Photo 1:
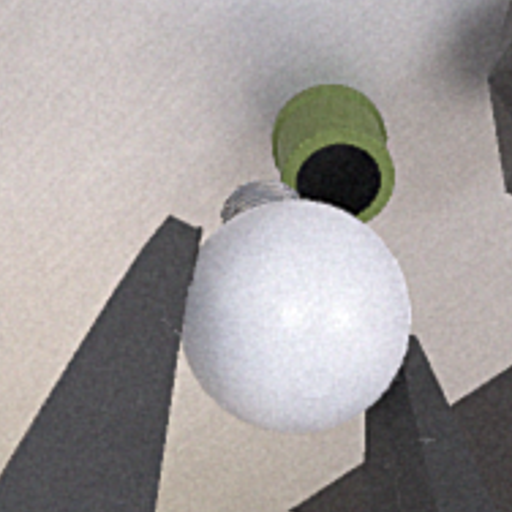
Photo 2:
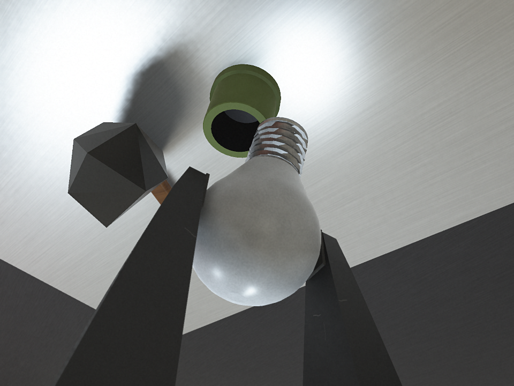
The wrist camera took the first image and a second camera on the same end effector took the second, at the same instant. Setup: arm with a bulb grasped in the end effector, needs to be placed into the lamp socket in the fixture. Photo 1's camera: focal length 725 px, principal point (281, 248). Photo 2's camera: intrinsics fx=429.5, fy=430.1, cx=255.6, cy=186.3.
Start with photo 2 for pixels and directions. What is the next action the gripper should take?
Swing the bulb's tail end 5° right and 8° toward the camera, pivoting on its leading end. Shift the bulb 22.3 mm left and 10.1 mm away from the camera. Then slide it straight in.
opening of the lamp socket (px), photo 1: (338, 183)
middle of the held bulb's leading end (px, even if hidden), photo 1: (262, 217)
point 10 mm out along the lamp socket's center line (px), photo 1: (342, 198)
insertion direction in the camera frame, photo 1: [-0.04, -0.54, 0.84]
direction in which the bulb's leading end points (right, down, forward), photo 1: [-0.15, -0.43, 0.89]
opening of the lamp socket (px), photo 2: (236, 131)
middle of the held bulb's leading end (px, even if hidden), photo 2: (282, 136)
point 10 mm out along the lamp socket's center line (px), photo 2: (233, 143)
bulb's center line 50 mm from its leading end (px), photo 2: (258, 221)
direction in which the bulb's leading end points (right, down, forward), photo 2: [0.23, -0.76, 0.60]
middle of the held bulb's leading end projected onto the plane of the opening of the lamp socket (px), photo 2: (283, 124)
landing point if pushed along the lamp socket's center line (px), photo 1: (261, 202)
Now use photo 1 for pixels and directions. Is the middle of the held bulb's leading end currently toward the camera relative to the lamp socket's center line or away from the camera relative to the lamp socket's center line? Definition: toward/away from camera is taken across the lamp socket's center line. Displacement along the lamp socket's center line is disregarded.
away
